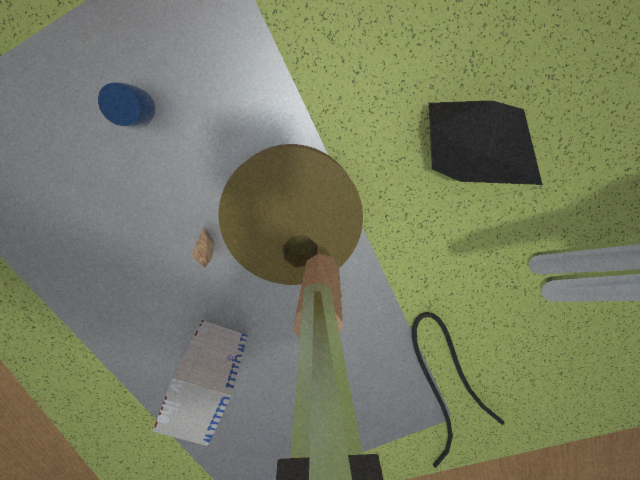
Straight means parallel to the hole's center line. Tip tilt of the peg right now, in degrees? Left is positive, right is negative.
-4°

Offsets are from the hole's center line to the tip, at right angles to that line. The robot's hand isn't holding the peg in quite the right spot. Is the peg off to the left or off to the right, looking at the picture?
It's off to the right.
